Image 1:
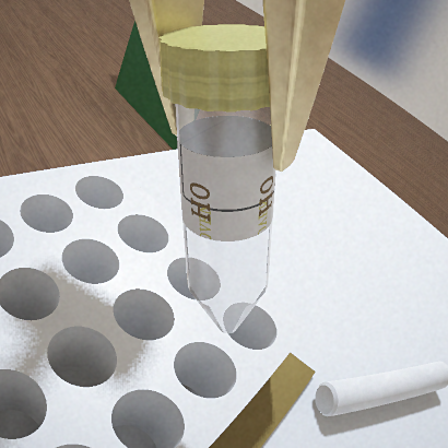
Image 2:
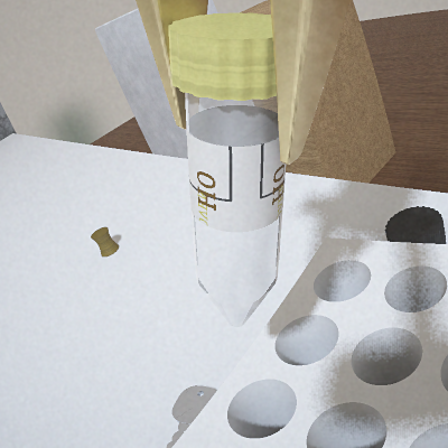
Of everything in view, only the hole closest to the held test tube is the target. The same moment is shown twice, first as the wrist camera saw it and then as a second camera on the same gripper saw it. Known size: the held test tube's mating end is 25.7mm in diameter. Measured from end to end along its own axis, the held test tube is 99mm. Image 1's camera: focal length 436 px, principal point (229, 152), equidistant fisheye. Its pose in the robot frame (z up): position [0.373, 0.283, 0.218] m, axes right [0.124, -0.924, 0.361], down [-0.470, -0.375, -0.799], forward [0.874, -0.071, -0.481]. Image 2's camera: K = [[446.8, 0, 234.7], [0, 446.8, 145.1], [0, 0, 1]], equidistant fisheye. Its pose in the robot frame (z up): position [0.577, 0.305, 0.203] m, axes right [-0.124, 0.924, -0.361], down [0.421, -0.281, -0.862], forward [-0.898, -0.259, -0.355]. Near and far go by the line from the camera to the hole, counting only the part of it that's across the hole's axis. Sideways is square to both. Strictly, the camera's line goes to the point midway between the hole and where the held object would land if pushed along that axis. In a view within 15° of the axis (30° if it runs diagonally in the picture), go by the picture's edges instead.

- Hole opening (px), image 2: (261, 407)
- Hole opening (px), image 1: (205, 369)
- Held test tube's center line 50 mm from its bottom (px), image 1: (227, 210)
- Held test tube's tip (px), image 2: (236, 320)
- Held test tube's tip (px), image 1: (227, 326)
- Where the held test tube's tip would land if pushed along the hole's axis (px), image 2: (276, 388)
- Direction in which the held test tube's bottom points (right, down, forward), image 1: [0.00, 0.89, 0.45]
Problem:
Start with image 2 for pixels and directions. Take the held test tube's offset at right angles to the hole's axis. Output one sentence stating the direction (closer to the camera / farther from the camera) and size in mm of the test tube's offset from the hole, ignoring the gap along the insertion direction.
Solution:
The test tube is 4.9 mm farther from the camera.
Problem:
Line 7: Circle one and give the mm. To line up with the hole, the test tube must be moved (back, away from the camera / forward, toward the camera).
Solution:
Forward, toward the camera, 4.9 mm
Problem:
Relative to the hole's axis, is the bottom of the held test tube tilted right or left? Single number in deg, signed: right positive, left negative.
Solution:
-18
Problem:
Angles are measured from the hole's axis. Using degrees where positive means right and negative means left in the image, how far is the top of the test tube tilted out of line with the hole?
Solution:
18°
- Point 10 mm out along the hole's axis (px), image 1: (213, 358)
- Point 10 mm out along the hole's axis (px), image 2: (252, 394)
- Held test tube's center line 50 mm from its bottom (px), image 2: (237, 201)
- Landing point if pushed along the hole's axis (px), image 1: (190, 381)
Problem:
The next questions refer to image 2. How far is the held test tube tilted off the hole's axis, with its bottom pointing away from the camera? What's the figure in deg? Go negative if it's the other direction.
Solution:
12
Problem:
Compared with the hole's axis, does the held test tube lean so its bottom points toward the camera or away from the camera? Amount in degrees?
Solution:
Away, 12 deg
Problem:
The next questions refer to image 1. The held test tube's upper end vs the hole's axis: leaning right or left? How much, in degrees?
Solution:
Left, 21 deg
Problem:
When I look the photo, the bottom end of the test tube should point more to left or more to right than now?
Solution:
left
